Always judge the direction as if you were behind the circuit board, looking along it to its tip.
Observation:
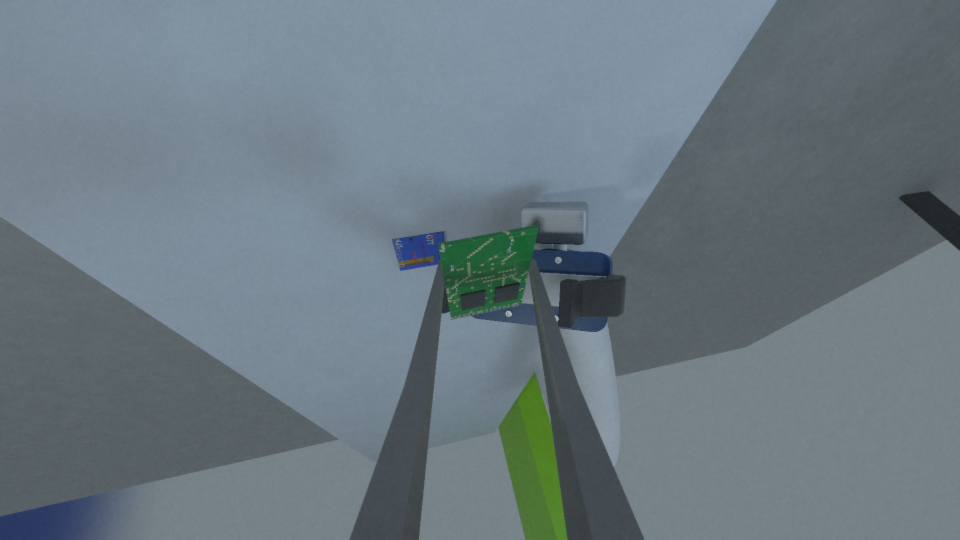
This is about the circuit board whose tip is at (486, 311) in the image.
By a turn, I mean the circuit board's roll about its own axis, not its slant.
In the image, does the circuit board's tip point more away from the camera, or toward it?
away
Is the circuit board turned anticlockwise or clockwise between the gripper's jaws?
anticlockwise
